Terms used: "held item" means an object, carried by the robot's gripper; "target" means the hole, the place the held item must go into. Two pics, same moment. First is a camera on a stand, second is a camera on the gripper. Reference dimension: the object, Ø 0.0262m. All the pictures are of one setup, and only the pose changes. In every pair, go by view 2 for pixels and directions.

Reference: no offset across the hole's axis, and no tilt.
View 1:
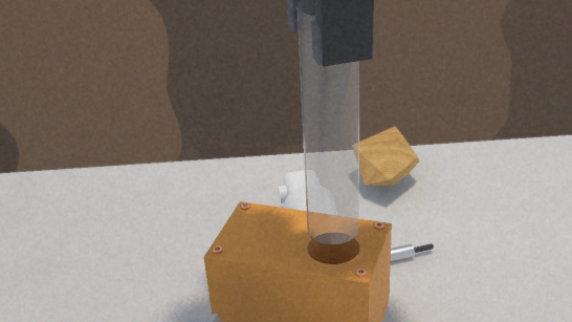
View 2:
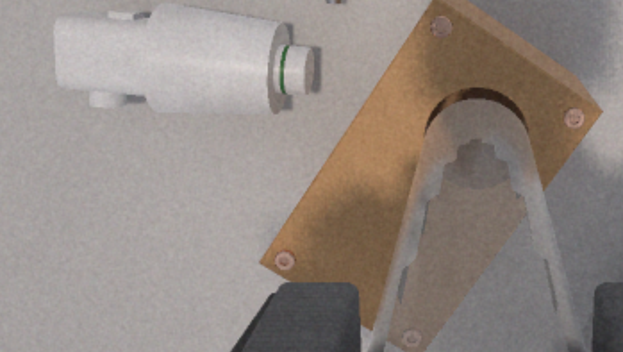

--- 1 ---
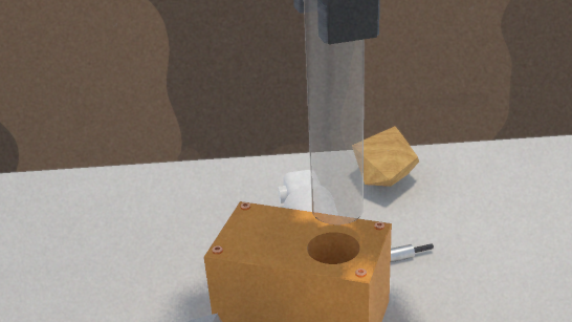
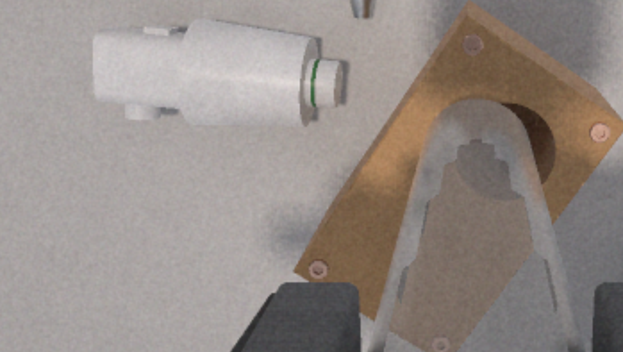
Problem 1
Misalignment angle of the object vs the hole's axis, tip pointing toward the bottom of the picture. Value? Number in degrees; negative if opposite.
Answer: 0
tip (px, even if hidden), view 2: [476, 150]
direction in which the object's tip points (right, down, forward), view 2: [0.00, -0.25, 0.97]

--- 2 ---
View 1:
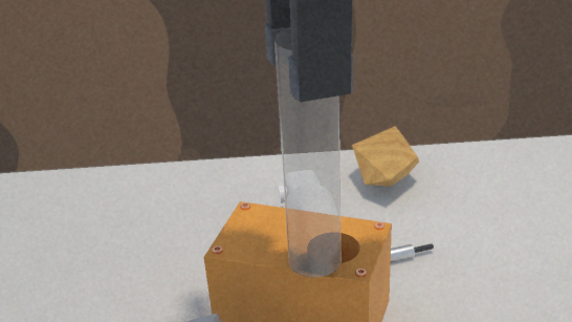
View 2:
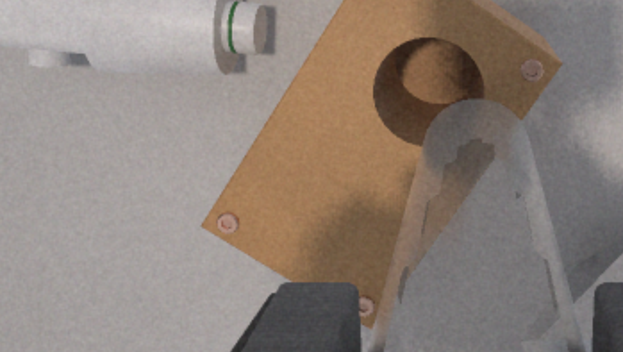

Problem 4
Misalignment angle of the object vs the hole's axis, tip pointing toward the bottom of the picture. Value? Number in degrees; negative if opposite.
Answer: 0
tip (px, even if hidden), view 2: [476, 150]
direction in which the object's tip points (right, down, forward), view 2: [0.00, -0.25, 0.97]
